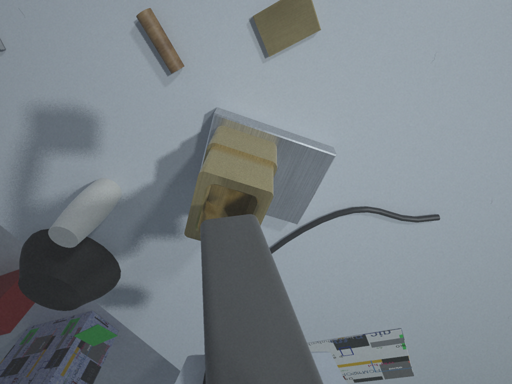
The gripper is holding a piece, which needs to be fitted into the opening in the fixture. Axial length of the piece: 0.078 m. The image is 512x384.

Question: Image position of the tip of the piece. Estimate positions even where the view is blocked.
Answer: (231, 246)
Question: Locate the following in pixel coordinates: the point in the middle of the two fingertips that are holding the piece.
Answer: (259, 358)
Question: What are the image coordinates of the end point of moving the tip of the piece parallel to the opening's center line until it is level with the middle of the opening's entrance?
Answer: (236, 217)
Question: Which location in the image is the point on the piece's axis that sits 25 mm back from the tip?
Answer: (239, 287)
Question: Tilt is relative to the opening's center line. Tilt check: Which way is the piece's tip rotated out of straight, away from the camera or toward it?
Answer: The tip is rotated 11° away from the camera.
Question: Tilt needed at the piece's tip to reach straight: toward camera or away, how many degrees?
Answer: Toward, 11°
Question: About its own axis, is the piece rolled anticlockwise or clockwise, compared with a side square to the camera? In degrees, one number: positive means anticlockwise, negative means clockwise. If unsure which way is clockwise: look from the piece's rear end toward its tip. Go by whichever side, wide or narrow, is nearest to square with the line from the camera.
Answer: -5
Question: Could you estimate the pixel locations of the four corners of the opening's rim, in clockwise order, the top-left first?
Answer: (208, 183), (259, 199), (240, 244), (195, 231)
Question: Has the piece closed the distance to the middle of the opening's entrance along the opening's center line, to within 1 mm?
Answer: No
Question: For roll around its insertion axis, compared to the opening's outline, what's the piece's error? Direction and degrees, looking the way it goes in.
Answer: Counterclockwise 19°
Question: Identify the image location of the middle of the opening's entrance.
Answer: (226, 216)
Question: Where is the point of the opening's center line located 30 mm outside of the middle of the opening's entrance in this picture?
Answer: (215, 261)
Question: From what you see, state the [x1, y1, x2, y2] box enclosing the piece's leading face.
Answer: [201, 213, 257, 276]
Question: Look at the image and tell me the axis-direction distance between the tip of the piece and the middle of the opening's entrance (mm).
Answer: 20.7 mm
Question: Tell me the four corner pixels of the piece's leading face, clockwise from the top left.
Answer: (201, 220), (255, 213), (257, 268), (208, 276)
